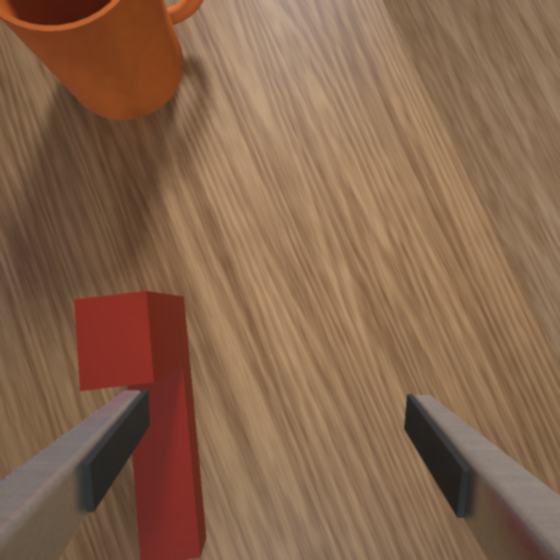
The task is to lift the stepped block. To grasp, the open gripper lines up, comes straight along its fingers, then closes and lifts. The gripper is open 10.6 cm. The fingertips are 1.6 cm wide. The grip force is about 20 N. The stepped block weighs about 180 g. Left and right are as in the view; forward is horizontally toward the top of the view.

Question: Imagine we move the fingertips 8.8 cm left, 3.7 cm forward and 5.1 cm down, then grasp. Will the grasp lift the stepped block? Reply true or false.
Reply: true
